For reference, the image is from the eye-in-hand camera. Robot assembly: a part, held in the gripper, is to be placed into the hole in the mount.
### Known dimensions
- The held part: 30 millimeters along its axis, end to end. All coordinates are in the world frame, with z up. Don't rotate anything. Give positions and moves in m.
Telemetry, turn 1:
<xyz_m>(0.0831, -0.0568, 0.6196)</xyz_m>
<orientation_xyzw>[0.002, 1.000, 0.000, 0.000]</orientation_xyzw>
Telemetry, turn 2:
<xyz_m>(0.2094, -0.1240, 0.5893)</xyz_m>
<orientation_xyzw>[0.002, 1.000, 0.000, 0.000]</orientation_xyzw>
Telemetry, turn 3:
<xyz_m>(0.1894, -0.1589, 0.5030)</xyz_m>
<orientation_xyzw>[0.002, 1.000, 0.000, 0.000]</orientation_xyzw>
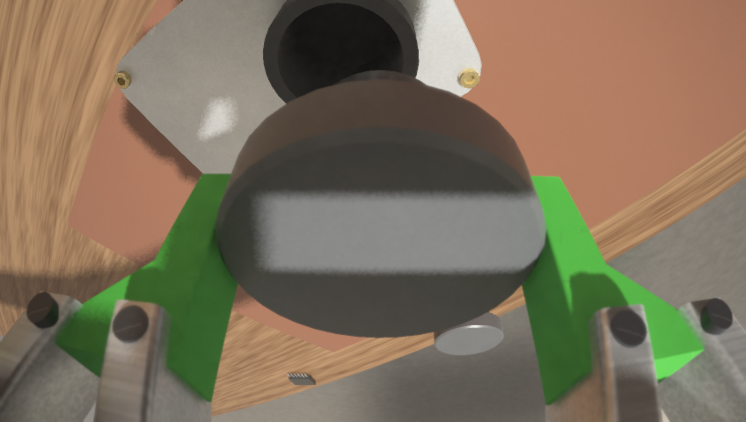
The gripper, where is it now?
(0.1894, -0.1589, 0.5030)
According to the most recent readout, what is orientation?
[0.002, 1.000, 0.000, 0.000]
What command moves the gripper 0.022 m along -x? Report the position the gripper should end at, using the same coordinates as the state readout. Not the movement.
(0.1674, -0.1589, 0.5030)
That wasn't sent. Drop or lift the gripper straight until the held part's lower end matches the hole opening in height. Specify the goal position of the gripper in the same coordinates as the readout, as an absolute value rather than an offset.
(0.1894, -0.1589, 0.4699)
